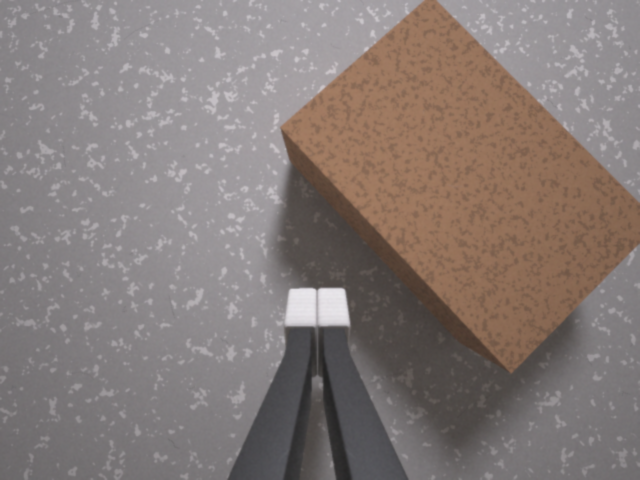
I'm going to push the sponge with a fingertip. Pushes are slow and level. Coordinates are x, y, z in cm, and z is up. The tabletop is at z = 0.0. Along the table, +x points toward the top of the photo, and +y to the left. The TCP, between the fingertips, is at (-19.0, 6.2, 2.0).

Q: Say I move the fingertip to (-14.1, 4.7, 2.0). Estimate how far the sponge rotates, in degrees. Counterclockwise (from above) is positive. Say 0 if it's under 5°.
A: -22

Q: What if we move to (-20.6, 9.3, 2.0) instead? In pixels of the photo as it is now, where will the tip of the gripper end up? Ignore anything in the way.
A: (225, 363)

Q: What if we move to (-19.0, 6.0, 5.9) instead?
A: (330, 359)

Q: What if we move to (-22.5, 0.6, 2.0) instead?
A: (485, 419)

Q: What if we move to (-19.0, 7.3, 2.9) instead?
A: (281, 320)
